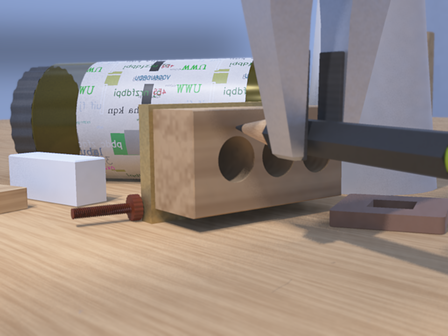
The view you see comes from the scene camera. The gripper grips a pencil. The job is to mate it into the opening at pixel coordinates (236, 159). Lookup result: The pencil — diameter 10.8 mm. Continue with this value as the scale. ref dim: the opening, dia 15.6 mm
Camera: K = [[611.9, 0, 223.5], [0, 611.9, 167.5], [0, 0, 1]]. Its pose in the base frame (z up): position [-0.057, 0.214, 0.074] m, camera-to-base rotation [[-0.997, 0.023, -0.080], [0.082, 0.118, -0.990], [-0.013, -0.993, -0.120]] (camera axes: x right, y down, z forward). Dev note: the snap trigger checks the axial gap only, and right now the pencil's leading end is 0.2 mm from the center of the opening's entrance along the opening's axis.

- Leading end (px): (236, 127)
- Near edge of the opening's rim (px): (218, 158)
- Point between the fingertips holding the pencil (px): (311, 157)
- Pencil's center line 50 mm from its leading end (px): (334, 140)
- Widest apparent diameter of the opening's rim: 47 px
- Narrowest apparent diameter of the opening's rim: 36 px
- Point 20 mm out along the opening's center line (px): (277, 164)
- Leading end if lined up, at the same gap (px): (237, 159)
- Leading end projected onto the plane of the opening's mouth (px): (236, 127)

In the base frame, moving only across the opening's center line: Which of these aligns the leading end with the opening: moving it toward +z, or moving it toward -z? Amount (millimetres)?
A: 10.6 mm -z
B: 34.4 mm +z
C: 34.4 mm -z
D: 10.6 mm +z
A

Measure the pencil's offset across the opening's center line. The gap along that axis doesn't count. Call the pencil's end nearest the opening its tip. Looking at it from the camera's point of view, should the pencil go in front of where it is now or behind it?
behind

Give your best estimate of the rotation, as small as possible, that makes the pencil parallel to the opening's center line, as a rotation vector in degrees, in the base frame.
[1, 1, 8]

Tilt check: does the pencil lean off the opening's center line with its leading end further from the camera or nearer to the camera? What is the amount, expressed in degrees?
Further, 8 deg

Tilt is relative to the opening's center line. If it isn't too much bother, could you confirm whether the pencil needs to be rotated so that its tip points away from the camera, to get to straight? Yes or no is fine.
No

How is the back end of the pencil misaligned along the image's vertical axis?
Tilted down

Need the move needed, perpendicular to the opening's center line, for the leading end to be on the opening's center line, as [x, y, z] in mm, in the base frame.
[0.0, 0.0, -10.6]
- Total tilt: 8 deg
